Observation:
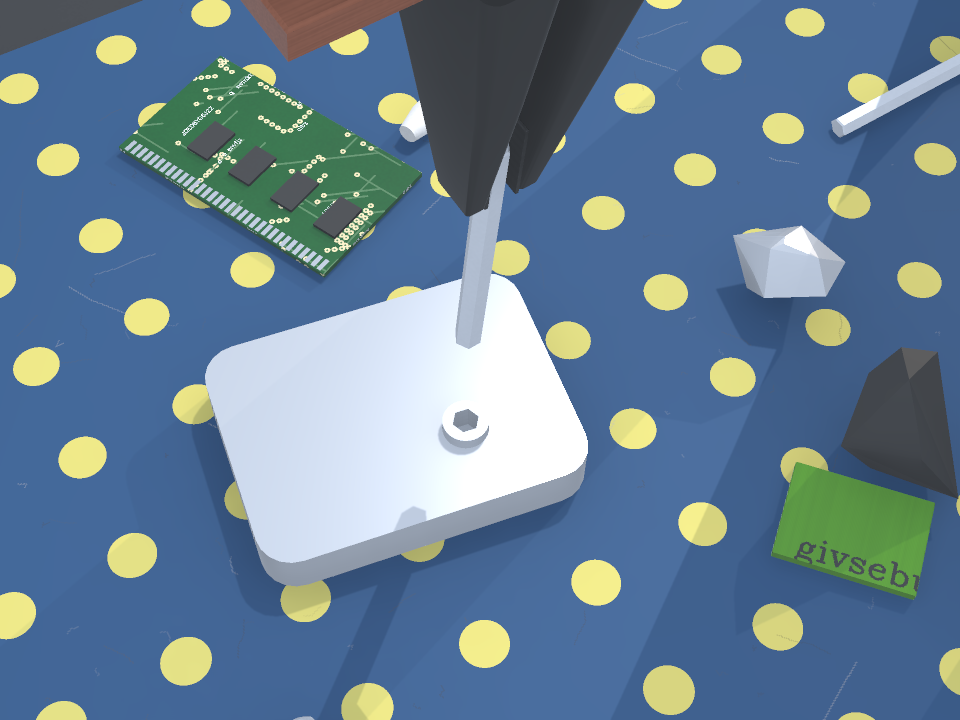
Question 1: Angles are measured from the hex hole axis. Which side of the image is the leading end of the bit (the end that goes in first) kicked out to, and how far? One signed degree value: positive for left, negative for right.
4°
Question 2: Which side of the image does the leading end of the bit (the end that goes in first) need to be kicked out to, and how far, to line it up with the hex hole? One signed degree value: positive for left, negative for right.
-4°
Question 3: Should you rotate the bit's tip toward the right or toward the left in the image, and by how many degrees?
Toward the right, 4°
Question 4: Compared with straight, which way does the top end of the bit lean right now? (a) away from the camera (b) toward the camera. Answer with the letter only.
b
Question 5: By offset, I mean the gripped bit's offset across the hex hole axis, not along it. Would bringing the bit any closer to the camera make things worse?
Yes
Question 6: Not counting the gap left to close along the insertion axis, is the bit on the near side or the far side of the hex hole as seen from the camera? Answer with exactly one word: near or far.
near
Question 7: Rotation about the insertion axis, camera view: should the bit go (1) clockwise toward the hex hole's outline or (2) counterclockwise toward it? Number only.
1
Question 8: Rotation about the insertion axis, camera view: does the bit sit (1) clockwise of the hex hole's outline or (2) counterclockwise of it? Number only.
2
